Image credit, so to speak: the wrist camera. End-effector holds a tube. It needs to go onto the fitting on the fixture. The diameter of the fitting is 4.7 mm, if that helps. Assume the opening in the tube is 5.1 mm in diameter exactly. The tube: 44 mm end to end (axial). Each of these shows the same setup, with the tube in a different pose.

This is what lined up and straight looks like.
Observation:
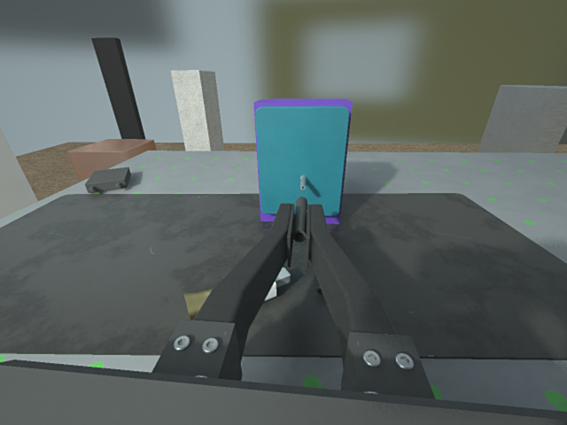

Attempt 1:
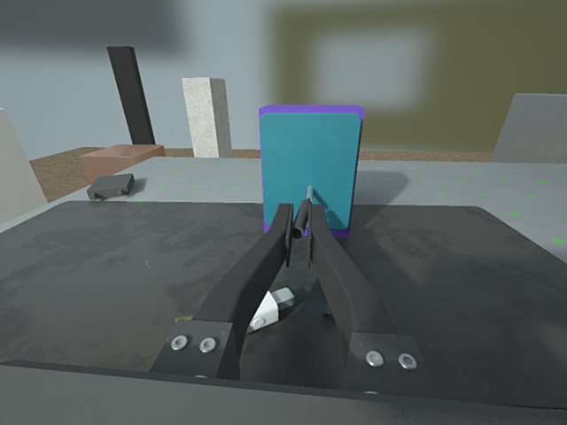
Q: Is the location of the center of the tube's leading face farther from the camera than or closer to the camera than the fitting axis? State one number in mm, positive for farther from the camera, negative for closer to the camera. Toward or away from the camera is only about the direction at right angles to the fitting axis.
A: 0
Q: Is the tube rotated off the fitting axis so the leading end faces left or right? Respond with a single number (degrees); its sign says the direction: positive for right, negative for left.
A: 4
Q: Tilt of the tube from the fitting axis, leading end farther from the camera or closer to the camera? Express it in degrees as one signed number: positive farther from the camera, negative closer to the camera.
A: 3
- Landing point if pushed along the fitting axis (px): [307, 199]

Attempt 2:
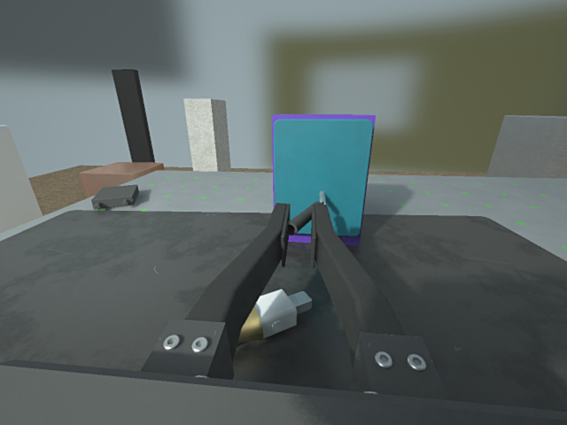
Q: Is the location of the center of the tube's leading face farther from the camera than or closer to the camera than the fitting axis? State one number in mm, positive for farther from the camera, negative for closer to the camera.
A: -1
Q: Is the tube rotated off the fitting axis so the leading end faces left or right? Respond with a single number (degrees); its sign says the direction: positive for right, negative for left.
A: 20
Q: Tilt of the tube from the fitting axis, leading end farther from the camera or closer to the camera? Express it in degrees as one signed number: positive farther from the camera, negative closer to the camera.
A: 5
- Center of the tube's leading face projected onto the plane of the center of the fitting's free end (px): [317, 202]

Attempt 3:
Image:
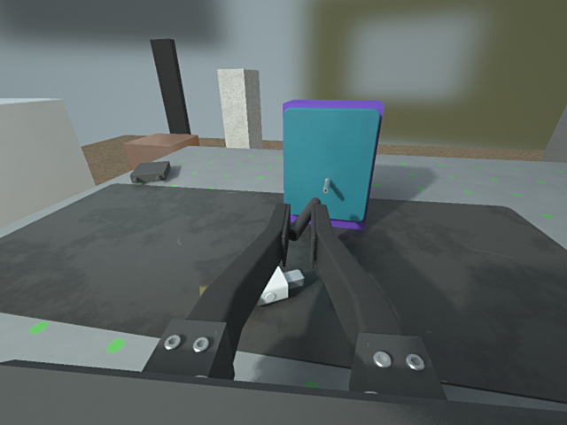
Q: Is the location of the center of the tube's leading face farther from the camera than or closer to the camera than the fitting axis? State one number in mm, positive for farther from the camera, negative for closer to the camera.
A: -1
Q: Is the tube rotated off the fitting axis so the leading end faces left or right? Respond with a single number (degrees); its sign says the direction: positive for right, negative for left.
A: 9
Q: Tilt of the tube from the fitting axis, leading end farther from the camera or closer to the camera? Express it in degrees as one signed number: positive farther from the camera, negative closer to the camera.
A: -2
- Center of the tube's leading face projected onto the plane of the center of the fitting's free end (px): [320, 188]

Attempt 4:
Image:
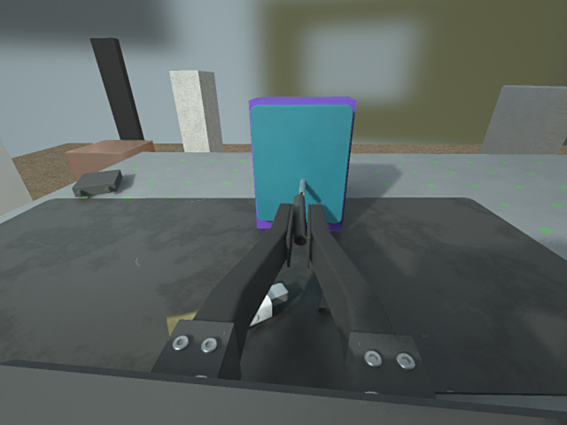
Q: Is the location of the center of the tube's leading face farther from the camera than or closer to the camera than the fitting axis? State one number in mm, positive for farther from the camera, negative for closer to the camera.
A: 1
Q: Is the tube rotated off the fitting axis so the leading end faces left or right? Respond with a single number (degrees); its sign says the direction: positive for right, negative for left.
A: -4
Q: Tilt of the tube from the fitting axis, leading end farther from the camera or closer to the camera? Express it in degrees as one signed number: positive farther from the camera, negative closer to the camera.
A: -6
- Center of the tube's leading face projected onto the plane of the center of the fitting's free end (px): [299, 194]

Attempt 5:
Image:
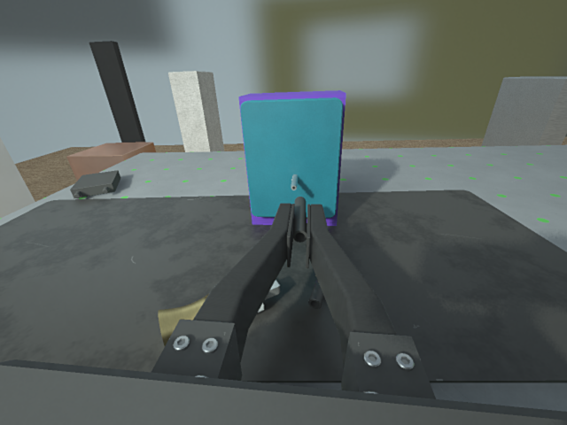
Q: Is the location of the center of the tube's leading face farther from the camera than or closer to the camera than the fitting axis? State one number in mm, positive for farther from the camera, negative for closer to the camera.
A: 6
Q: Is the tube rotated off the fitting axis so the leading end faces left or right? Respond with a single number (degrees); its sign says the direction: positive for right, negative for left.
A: -2
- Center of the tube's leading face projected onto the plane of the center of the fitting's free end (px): [300, 195]

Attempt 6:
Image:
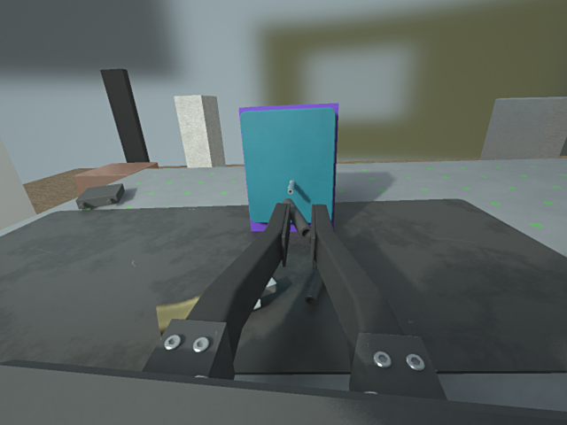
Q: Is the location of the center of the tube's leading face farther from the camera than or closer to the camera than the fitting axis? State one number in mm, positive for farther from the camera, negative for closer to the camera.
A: 3
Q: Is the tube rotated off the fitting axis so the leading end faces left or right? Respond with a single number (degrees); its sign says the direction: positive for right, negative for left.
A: -18
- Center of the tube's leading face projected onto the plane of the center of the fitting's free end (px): [289, 195]
